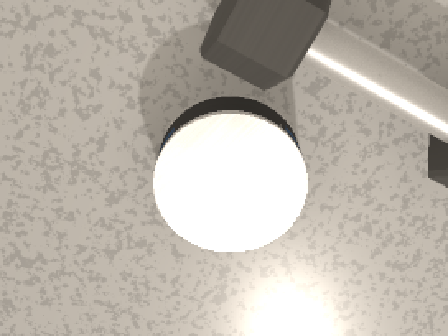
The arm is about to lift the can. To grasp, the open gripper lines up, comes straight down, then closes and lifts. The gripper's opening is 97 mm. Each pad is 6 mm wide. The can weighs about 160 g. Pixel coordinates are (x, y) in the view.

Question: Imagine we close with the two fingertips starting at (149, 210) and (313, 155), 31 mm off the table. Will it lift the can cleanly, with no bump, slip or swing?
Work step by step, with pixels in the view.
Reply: Way in: clear.
The fingers overlap it by 4 mm from their tips.
Width at the pads: 84 mm
Once gripped, the pads press on it head-on.
Weight: about 160 g
Center of mass: (230, 173), 3 mm horizontally from the middle of where it's gripped
The pads can hold that.
Answer: Yes
